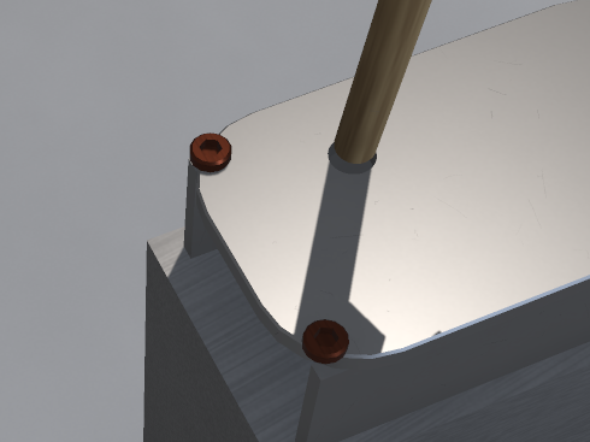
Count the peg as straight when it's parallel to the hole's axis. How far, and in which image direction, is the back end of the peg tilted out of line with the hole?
4° to the right
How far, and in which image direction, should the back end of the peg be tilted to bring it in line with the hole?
4° to the left
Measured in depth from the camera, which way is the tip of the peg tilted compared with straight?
Away from the camera
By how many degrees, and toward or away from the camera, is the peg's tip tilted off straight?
7 degrees, away from the camera.
